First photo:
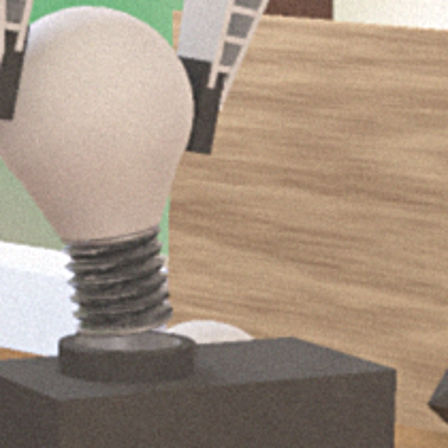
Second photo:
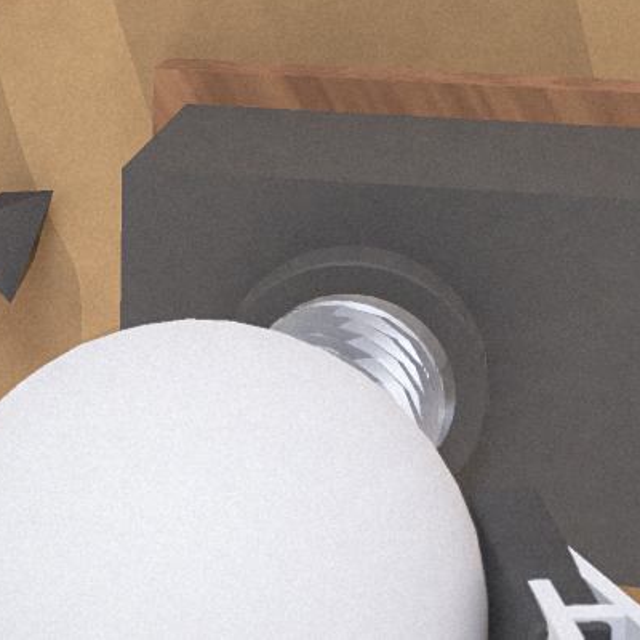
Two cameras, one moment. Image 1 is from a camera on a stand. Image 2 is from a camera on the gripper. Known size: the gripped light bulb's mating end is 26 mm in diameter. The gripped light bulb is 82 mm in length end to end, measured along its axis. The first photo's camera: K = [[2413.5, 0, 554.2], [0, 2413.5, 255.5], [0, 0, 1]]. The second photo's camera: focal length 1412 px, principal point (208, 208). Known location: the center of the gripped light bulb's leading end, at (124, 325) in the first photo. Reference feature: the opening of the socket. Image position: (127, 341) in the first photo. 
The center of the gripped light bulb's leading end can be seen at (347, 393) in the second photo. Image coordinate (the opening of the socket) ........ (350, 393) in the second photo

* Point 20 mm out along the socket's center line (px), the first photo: (129, 263)
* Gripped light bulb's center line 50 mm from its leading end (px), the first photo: (95, 134)
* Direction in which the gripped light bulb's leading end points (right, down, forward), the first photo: [0.11, 0.97, 0.23]
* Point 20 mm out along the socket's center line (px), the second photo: (340, 456)
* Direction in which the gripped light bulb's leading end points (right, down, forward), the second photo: [0.33, -0.21, 0.92]
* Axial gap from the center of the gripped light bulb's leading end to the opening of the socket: 0.0039 m
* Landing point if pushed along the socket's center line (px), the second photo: (349, 382)
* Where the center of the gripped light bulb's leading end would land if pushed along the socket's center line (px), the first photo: (124, 340)
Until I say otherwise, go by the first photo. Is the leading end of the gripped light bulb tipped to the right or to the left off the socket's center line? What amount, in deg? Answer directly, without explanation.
Right, 9.5 degrees
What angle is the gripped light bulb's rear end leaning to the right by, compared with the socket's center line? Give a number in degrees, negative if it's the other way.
-9.5
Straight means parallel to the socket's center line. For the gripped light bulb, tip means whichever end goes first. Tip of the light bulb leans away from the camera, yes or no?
Yes
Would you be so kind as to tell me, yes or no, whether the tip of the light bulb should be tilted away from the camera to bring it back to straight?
No
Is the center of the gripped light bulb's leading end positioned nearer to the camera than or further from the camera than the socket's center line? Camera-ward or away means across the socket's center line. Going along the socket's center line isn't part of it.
Further
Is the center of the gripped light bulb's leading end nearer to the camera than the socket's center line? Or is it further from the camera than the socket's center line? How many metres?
Further, 0.0013 m
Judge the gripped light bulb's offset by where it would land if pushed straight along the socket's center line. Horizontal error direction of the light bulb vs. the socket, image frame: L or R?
L
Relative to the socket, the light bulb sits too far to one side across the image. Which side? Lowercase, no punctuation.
left
